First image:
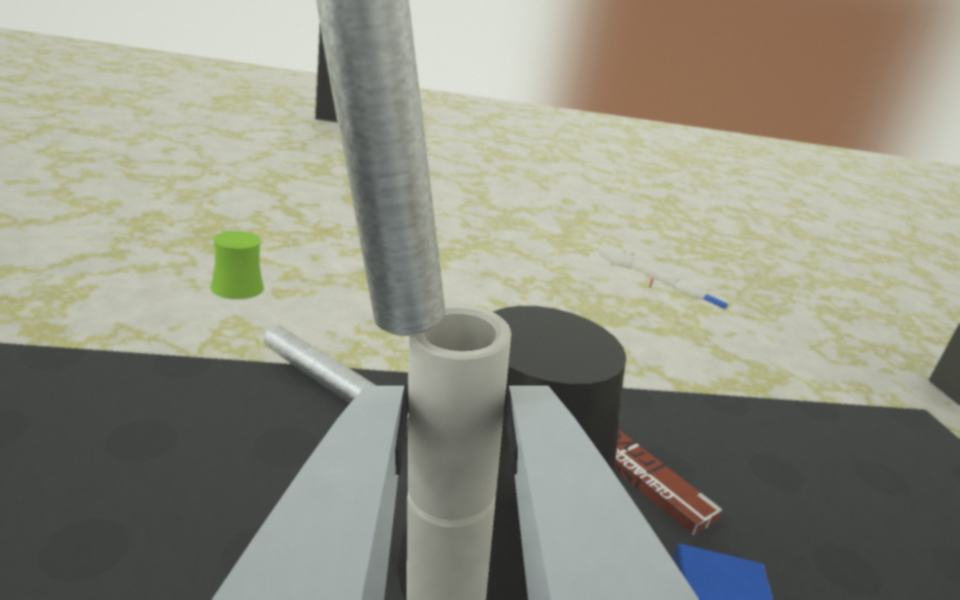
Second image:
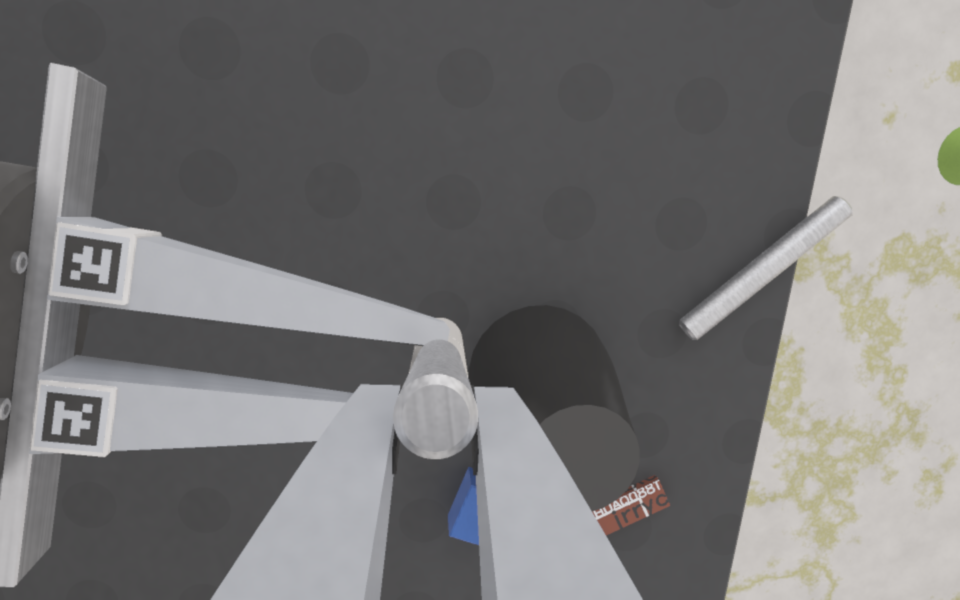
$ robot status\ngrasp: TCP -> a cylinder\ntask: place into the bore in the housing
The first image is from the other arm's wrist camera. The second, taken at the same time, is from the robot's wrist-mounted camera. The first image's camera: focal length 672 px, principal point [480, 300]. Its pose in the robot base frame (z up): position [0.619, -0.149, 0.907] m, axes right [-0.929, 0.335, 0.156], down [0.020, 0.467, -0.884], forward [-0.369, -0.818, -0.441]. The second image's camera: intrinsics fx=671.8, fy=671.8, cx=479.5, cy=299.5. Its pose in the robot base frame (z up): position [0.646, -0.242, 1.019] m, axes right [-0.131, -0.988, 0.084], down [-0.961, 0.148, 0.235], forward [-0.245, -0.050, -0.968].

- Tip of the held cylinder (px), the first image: [410, 320]
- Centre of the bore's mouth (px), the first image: [460, 328]
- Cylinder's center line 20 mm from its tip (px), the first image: [393, 202]
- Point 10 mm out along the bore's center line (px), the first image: [463, 273]
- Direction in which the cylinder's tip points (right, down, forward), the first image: [0.07, 0.86, 0.51]
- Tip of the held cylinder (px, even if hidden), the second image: [439, 361]
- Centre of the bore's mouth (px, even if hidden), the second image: [437, 389]
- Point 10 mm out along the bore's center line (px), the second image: [437, 400]
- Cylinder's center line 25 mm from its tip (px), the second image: [438, 371]
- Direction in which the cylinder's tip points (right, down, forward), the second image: [-0.06, 0.00, 1.00]
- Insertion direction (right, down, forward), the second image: [-0.06, -0.13, 0.99]
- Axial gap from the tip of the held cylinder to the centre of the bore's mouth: 1.8 mm
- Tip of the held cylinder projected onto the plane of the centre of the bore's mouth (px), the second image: [439, 359]
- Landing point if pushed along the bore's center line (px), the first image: [410, 330]

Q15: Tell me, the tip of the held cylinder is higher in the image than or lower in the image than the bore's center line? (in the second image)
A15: Higher

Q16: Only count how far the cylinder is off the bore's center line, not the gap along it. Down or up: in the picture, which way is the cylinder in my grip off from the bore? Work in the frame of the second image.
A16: up

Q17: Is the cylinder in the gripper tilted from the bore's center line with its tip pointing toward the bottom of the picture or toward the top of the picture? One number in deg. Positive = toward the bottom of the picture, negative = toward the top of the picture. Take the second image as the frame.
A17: 8

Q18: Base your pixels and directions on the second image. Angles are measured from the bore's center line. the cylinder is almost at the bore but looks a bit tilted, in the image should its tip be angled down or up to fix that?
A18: its tip should be angled up.

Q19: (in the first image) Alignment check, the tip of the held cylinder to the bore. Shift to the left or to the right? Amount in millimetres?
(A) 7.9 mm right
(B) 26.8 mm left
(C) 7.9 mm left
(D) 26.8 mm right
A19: A

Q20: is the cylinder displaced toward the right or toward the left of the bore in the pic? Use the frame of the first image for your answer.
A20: toward the left
